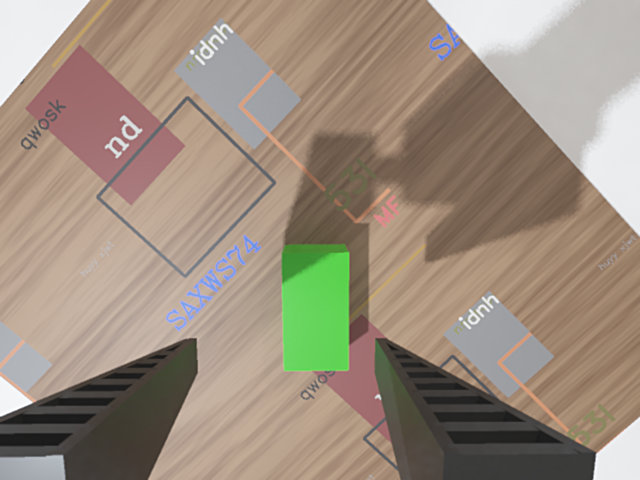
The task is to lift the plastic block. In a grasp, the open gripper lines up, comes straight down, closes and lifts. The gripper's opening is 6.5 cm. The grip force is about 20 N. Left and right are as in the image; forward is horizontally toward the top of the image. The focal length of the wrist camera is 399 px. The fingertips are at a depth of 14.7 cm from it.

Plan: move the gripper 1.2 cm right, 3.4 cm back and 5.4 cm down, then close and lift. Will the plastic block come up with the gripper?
No

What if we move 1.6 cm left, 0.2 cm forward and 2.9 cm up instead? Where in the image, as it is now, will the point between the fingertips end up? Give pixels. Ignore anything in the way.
(223, 392)

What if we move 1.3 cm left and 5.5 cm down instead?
(268, 307)

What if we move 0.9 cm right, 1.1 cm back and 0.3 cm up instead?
(311, 387)

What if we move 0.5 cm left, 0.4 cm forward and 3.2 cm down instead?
(279, 314)

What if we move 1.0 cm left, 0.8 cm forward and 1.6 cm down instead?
(263, 320)

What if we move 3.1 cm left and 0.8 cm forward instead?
(201, 335)
